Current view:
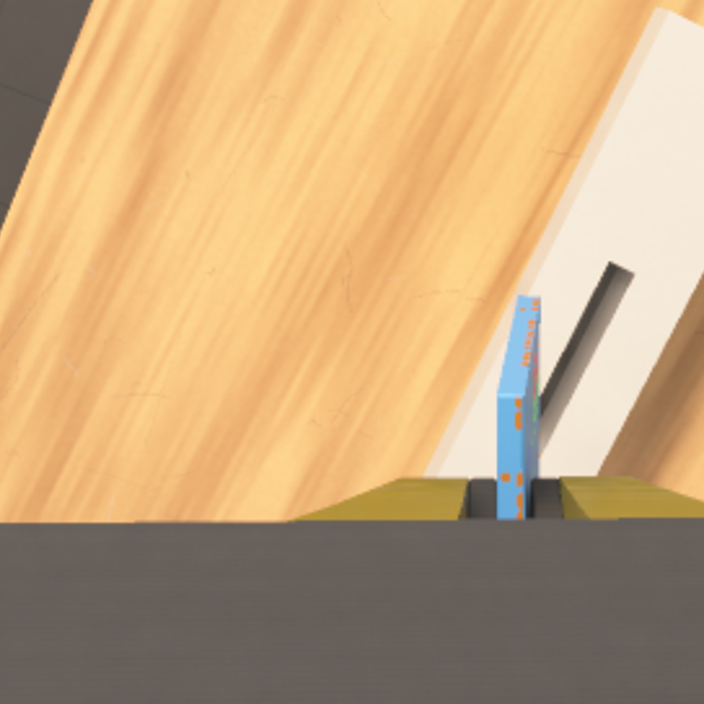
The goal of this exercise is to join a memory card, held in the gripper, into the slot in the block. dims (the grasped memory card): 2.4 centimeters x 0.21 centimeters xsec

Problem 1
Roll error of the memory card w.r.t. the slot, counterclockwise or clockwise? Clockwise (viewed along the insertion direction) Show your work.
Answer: Across its leading end, its midline runs from (518, 416) to (540, 417)
Matched to the slot, that would run from (519, 412) to (539, 421)
So it's rolled about 26° counterclockwise
Final answer: counterclockwise
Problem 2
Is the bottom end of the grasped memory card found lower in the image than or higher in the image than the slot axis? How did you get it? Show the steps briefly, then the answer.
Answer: Leading end at (529, 416), slot at (572, 365)
Gap along the axis ≈ 27.9 mm
Pushed straight in, it lands at (523, 346)
Its miss has a component of 19.0 px toward the top of the picture
Scale that way ≈ 8.5 px/mm
Offset = 19.0 / 8.5 = 2.2 mm
Final answer: higher
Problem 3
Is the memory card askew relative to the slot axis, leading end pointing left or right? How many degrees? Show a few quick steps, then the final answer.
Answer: Leading end at (529, 416)
20 mm back along its center line: (518, 490)
If it were straight, that would be at (535, 485)
The difference has a component of 16.3 px left
At about 11.96 px/mm, that's 16.3 / 11.96 = 1.4 mm
Its back end leans asin(1.4 / 20) = 4° that way, so its leading end points right
Final answer: 4° right
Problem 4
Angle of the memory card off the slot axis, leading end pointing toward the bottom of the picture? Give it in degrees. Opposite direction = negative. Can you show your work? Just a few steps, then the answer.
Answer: Leading end at (529, 416)
20 mm back along its center line: (518, 490)
If it were straight, that would be at (535, 485)
The difference has a component of 4.4 px toward the bottom of the picture
At about 11.3 px/mm, that's 4.4 / 11.3 = 0.4 mm
Its back end leans asin(0.4 / 20) = 1° that way, so its leading end points toward the top of the picture
Final answer: -1
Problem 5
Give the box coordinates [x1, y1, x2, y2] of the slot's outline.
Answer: [510, 260, 635, 465]
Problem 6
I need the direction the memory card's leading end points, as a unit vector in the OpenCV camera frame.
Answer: [0.05, -0.29, 0.96]
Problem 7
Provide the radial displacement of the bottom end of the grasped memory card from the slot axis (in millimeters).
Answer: 6.0
